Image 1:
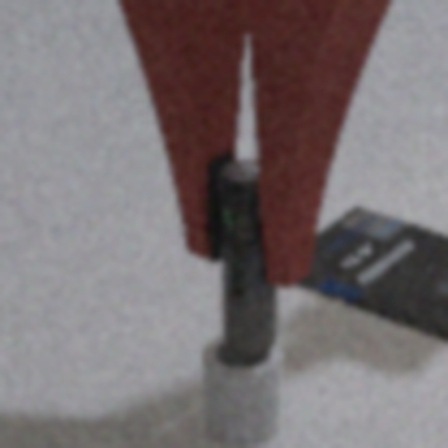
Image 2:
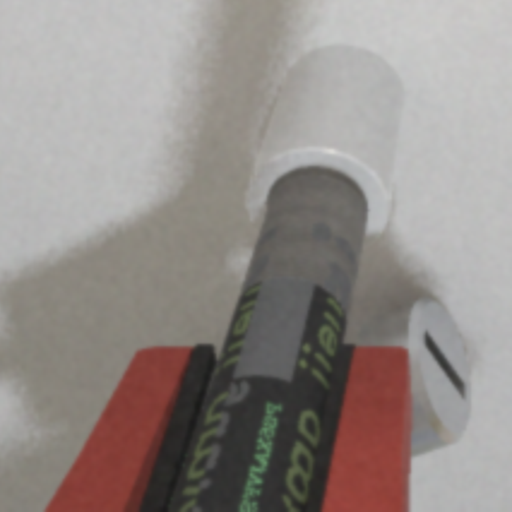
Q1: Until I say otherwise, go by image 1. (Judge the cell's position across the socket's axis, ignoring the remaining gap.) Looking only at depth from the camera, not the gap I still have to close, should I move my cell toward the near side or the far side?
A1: Toward the near side.

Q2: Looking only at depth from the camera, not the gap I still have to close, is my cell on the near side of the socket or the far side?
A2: It's on the far side.

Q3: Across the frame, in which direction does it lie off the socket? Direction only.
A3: right

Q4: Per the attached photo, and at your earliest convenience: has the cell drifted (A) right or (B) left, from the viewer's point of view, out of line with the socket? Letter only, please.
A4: A

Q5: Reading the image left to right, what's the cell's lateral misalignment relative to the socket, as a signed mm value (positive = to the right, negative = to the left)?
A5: +2.0 mm
